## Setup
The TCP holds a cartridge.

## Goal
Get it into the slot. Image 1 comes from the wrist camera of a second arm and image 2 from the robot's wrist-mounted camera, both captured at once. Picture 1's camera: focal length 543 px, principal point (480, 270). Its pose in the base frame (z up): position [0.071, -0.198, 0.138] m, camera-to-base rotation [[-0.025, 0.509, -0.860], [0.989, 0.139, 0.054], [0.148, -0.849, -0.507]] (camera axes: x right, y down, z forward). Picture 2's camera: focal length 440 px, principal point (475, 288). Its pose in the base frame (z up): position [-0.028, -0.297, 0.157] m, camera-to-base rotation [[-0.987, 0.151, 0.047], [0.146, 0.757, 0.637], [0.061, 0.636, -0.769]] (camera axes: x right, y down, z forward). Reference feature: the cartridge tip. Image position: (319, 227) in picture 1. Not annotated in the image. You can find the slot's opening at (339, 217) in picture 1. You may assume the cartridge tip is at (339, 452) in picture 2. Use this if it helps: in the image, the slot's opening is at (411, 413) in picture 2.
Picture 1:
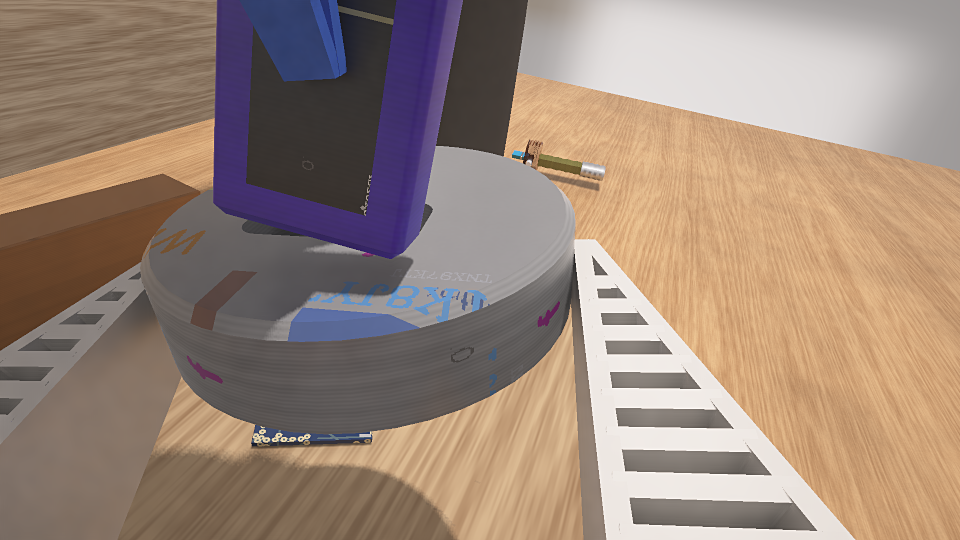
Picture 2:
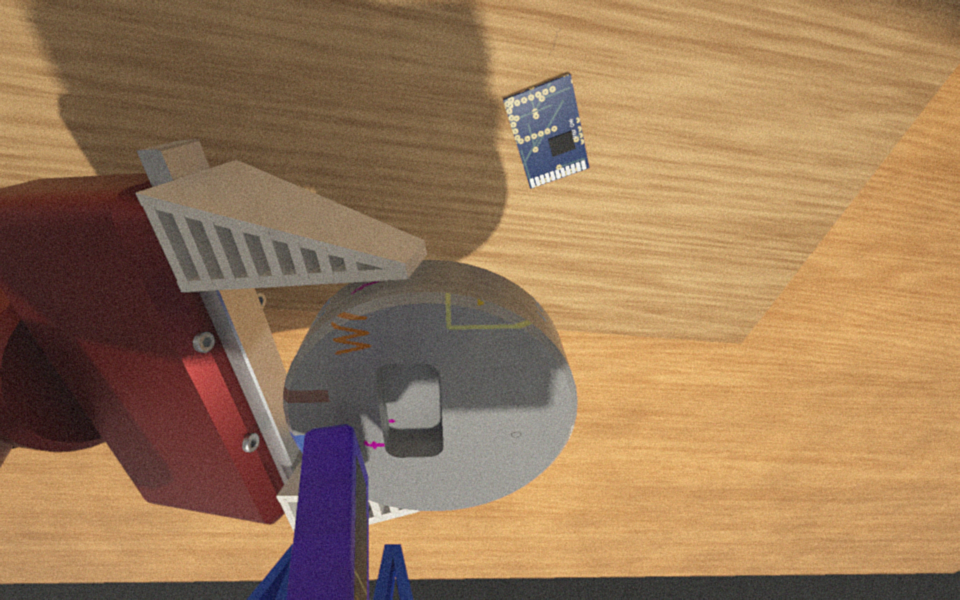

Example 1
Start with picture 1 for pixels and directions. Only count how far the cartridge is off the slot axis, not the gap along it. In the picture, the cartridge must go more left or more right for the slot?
More right

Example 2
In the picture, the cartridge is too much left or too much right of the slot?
Too much left

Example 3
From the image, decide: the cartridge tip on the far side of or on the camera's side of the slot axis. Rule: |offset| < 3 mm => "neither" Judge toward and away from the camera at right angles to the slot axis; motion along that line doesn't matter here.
Camera's side

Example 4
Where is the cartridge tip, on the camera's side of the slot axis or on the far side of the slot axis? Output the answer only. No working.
Camera's side

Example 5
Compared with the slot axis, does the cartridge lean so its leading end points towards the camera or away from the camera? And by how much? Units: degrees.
1.5° towards

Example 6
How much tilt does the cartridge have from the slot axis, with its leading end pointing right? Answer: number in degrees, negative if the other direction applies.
-15.8

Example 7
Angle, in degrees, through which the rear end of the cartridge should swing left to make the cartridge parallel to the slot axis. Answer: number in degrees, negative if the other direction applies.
15.8

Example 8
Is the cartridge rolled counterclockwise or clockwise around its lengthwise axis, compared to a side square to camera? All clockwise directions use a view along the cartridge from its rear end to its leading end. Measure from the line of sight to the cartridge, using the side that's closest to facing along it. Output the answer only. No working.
Clockwise
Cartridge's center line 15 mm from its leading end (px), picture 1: (332, 106)
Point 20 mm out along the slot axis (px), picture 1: (314, 84)
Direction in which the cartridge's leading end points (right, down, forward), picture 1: [-0.22, 0.89, 0.40]
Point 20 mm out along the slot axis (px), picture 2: (400, 494)
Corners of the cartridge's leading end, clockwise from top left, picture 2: (312, 428), (347, 423), (362, 472), (333, 476)
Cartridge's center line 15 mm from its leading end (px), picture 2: (336, 525)
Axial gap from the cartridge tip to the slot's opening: 5.8 mm
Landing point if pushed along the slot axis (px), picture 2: (345, 431)
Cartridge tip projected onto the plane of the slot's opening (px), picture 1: (327, 268)

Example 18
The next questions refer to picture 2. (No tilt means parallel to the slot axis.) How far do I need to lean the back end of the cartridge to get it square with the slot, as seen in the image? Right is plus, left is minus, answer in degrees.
-11.7°

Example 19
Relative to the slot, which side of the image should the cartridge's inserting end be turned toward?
Right

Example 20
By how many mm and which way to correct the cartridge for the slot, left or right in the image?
13.4 mm right
